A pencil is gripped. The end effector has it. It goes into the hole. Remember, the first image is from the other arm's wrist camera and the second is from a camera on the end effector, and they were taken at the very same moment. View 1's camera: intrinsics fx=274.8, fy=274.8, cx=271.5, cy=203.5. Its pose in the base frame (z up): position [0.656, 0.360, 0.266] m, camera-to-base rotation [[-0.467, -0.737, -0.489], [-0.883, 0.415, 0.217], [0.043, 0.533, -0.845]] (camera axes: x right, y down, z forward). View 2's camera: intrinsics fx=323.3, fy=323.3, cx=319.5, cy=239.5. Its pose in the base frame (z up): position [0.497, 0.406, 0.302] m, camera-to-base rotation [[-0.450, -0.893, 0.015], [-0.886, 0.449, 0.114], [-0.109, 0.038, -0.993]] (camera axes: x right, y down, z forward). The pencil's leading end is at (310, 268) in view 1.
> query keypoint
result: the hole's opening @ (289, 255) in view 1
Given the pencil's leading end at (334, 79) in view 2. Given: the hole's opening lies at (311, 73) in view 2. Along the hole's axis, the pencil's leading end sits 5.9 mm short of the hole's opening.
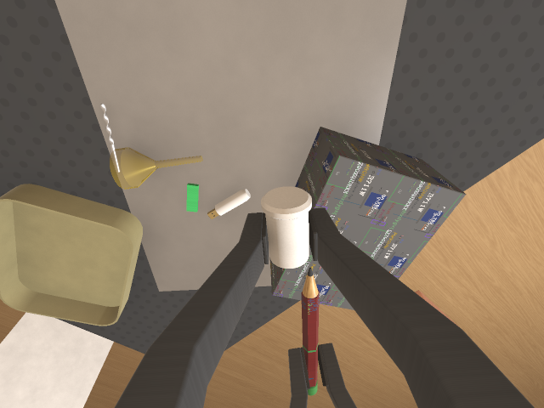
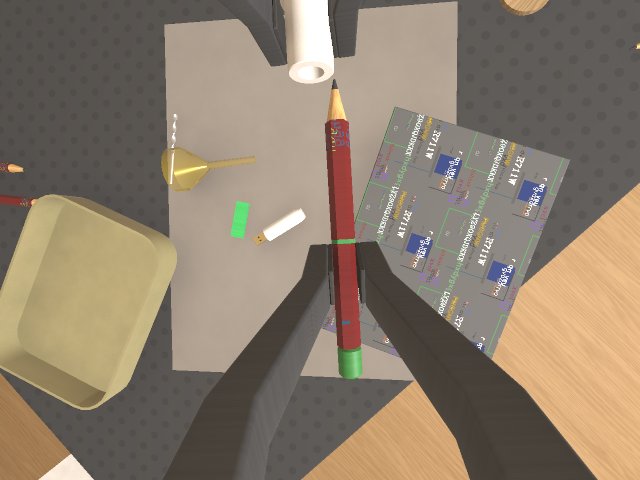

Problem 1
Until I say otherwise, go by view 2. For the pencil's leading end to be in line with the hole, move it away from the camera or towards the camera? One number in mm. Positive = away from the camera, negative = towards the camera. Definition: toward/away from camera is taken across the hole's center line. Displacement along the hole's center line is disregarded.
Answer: 5.1
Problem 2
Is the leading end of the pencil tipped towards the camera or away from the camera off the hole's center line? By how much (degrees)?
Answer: 0°
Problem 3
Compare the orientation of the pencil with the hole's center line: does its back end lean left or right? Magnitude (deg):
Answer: 0°
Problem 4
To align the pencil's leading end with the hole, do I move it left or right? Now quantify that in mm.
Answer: 9.5 mm left
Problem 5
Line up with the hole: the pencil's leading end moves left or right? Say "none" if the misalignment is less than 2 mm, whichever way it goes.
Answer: left
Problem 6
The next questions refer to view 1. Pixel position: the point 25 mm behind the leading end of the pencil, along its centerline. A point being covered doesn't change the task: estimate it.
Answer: (310, 301)
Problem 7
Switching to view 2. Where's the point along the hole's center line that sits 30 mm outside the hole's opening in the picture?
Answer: (315, 143)
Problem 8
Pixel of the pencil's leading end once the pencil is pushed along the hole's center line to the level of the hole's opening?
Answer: (333, 65)
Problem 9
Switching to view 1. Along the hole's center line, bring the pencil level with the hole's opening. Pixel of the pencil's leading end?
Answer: (310, 259)
